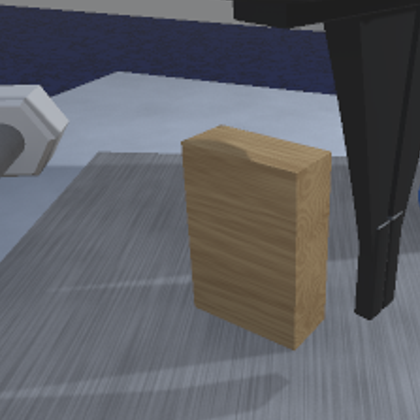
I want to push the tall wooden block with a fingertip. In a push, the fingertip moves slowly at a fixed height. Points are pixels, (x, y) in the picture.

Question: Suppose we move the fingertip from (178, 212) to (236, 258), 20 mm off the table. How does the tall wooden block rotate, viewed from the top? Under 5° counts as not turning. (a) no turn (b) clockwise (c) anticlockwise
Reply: a
